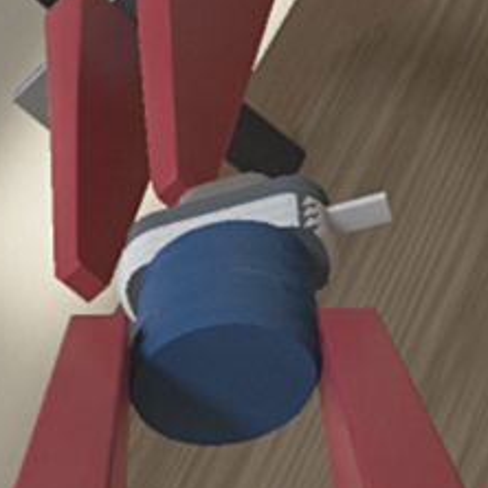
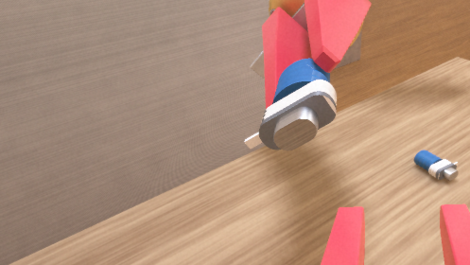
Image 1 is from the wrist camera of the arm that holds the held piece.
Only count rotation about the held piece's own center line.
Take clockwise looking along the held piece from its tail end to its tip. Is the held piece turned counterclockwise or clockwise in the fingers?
counterclockwise
